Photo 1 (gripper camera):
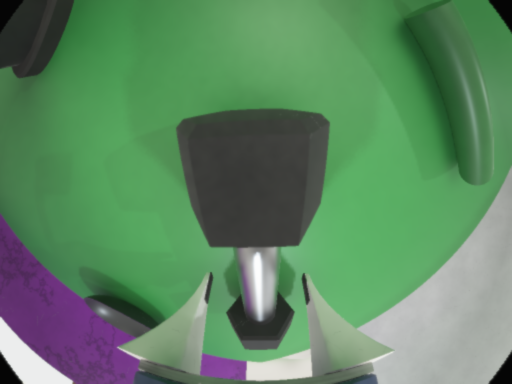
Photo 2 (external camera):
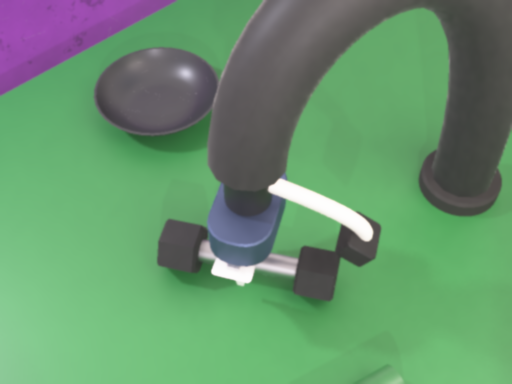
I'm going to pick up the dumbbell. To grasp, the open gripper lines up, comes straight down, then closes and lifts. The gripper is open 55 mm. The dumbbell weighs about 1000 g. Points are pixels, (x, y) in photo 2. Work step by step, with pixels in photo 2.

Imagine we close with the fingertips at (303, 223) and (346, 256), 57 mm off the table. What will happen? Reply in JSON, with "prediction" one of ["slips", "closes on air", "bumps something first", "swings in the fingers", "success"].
Way in: clear.
Between the pads: nothing. They close 8 mm short of it.
Answer: {"prediction": "closes on air"}
